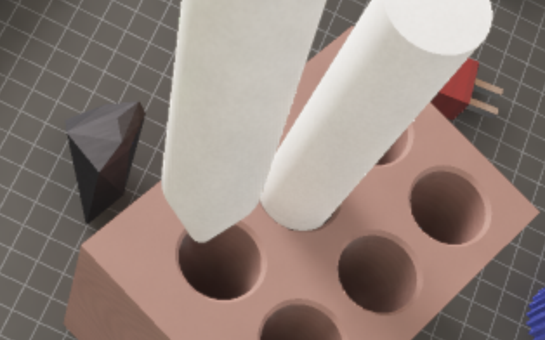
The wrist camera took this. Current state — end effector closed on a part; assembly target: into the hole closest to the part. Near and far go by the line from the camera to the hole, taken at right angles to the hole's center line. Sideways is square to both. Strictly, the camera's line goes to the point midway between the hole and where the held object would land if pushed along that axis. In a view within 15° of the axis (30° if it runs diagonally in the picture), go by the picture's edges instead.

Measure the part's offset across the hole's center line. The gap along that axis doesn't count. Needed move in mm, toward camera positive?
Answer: -6.2 mm
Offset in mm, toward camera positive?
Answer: 6.2 mm
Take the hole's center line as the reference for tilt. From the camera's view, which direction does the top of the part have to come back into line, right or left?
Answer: Right
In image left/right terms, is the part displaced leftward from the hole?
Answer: Yes
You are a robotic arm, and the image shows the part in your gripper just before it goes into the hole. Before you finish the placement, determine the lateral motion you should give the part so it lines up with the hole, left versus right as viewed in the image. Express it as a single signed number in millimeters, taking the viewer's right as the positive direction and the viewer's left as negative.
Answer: +6.8 mm
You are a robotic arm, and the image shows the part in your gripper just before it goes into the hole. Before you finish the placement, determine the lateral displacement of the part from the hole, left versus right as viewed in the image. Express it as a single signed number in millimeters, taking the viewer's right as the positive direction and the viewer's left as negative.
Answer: -6.8 mm
